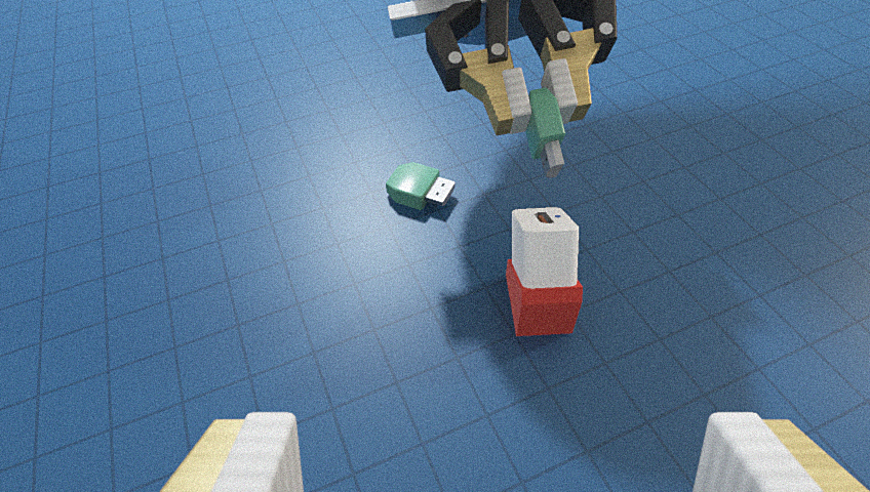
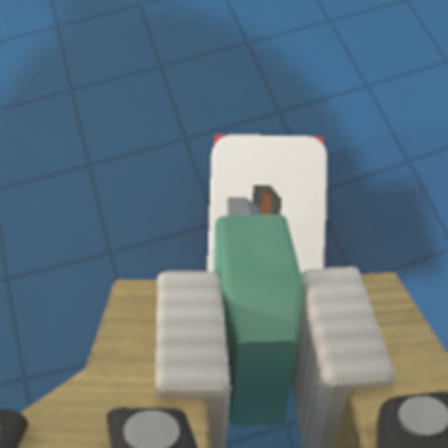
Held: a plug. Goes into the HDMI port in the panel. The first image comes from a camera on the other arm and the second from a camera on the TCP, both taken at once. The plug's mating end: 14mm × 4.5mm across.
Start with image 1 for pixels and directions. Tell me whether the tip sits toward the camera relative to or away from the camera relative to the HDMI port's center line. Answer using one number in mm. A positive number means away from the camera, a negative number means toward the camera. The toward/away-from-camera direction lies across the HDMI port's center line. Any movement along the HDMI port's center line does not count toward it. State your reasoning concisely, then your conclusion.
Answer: Tip at (554,171), HDMI port at (543,217)
Gap along the axis ≈ 16.4 mm
Pushed straight in, it lands at (553,216)
Its miss has a component of 0.8 px away from the camera
Scale that way ≈ 0.79 px/mm
Offset = 0.8 / 0.79 = 1.0 mm
=> +1.0

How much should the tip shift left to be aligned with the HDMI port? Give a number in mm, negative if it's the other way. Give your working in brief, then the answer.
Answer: Tip at (554,171), HDMI port at (543,217)
Gap along the axis ≈ 16.4 mm
Pushed straight in, it lands at (553,216)
Its miss has a component of 9.8 px right
Scale that way ≈ 2.86 px/mm
Offset = 9.8 / 2.86 = 3.4 mm
=> +3.4

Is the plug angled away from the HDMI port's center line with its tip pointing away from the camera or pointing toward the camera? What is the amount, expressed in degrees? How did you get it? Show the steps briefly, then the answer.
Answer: If it were straight, the plug would be seen about 78° from end-on
It's seen about 106° from end-on
Its rear end leans 106 - 78 = 28° away from the camera, so its tip points toward the camera
=> 28 degrees toward
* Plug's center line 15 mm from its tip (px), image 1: (544,132)
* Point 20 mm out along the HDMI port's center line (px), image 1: (544,162)
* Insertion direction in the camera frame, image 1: [0.05, 0.95, 0.31]
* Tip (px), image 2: (241,237)
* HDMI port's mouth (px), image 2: (265,228)
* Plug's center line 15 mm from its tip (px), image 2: (251,306)
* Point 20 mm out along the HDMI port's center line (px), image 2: (266,238)
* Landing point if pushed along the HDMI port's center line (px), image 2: (244,228)

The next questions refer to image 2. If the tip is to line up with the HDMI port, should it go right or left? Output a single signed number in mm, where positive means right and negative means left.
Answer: +3.6

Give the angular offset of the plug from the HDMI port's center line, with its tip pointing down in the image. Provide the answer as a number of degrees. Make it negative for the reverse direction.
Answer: -31

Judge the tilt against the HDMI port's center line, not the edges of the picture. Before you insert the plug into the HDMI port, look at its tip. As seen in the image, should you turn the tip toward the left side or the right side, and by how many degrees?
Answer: The right side, 6 degrees

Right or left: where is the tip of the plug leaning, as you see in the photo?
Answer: left
